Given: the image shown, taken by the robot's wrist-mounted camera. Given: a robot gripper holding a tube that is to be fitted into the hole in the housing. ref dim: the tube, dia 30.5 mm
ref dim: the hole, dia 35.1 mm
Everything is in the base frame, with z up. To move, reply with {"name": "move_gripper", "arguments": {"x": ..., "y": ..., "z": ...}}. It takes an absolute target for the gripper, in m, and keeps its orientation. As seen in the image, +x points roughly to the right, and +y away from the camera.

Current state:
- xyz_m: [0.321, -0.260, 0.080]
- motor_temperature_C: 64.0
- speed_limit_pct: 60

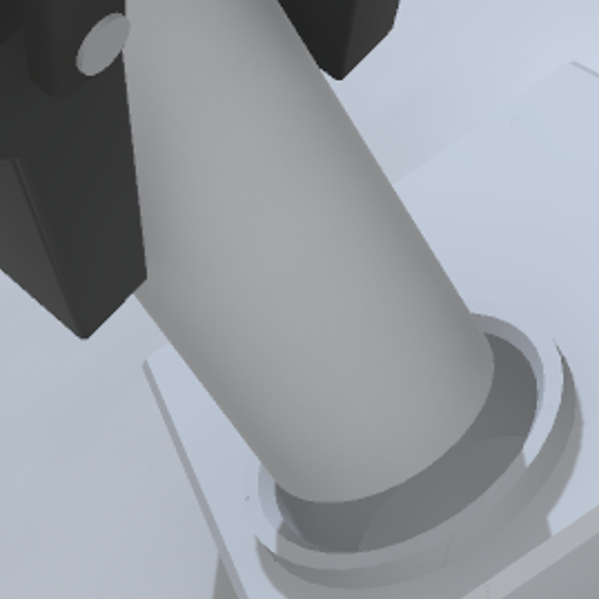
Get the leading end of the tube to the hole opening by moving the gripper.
{"name": "move_gripper", "arguments": {"x": 0.321, "y": -0.261, "z": 0.077}}

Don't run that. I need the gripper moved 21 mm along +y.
{"name": "move_gripper", "arguments": {"x": 0.321, "y": -0.239, "z": 0.080}}
